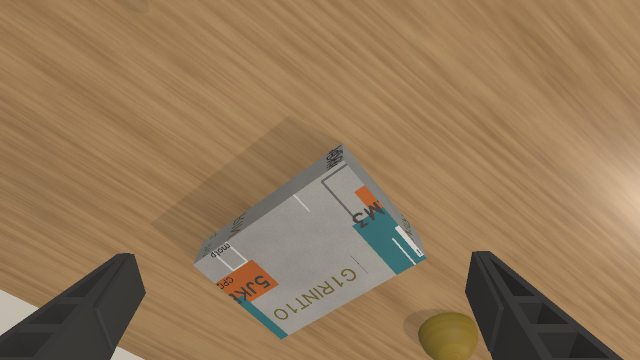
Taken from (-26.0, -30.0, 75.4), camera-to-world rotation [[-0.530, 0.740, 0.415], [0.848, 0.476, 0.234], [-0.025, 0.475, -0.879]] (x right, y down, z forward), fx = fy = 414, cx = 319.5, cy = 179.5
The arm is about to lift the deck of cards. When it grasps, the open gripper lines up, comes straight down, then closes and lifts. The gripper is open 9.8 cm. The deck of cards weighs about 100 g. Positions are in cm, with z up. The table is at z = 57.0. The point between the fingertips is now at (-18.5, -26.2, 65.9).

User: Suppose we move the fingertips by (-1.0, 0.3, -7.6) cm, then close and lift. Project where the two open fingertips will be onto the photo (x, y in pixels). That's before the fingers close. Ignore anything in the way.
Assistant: (221, 150) and (438, 147)

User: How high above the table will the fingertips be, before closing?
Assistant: 1.3 cm

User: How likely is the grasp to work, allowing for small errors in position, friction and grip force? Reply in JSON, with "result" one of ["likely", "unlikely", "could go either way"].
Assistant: {"result": "unlikely"}

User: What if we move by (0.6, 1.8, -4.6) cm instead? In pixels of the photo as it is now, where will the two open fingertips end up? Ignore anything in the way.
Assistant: (220, 226) and (458, 224)

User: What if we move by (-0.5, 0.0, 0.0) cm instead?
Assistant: (146, 262) and (479, 260)

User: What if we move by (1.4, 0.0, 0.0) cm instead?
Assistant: (125, 302) and (437, 301)

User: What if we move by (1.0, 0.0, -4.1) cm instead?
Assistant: (173, 221) and (420, 219)

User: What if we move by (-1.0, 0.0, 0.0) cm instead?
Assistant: (152, 251) and (491, 249)

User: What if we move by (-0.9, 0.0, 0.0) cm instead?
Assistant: (152, 252) and (490, 250)

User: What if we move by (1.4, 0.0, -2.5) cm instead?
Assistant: (154, 252) and (420, 251)
